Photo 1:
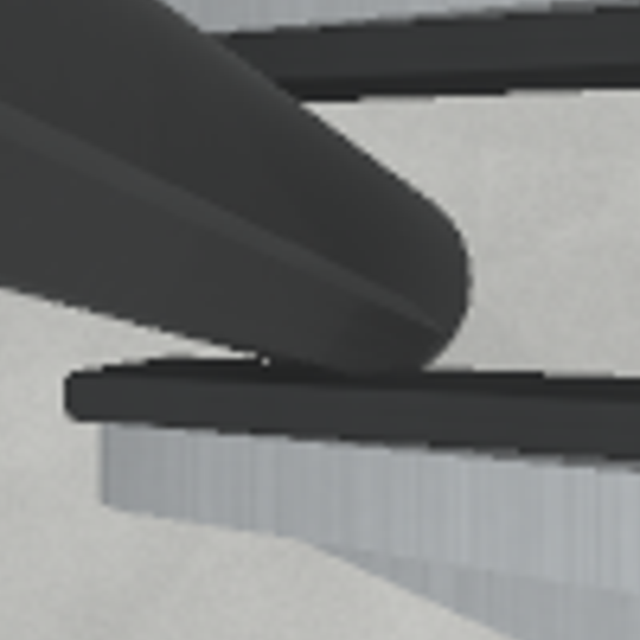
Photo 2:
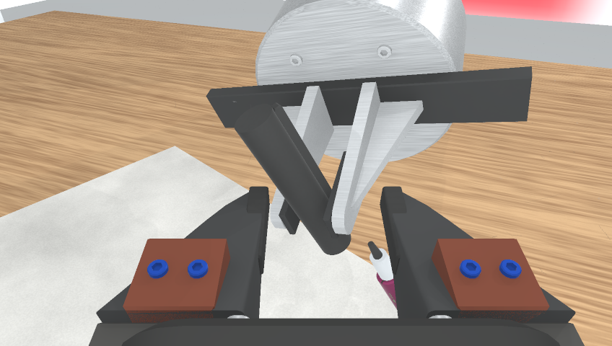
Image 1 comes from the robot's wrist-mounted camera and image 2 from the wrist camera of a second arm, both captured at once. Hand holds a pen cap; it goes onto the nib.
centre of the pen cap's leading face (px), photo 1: [371, 282]
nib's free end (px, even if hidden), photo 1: [534, 430]
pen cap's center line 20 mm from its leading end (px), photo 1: [249, 224]
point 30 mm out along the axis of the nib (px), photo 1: [444, 357]
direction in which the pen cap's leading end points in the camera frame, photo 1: [0.46, 0.18, 0.87]
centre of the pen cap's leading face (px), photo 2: [336, 241]
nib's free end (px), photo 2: [370, 243]
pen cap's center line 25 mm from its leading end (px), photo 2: [305, 196]
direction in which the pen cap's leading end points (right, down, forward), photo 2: [0.43, 0.67, 0.60]
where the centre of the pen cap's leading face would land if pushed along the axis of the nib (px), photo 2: [349, 261]
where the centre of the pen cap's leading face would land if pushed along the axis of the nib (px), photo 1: [412, 317]

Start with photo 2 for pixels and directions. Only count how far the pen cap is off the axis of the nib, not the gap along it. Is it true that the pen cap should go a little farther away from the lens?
Yes

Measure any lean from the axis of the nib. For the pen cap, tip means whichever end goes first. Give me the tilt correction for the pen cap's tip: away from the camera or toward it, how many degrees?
Toward the camera, 4.4°

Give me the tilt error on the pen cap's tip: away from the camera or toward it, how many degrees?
Away from the camera, 4.4°

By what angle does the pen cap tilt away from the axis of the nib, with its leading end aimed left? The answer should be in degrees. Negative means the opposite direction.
0.6
